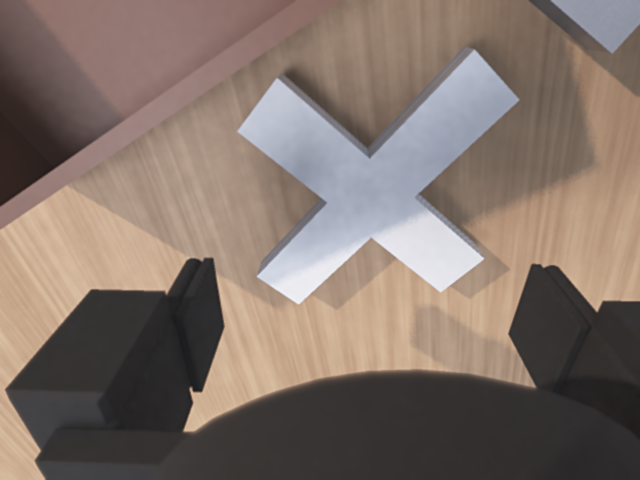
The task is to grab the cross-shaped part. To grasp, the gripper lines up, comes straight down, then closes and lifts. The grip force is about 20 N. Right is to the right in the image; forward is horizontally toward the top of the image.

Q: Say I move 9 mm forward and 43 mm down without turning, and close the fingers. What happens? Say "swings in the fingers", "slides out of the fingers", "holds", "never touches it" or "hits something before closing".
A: holds

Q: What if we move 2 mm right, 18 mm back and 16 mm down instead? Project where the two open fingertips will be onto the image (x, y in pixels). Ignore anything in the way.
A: [244, 306] and [488, 311]

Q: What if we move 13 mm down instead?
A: [231, 265] and [500, 271]

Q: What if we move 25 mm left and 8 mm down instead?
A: [142, 273] and [418, 279]

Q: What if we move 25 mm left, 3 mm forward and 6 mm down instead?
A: [136, 268] and [420, 273]
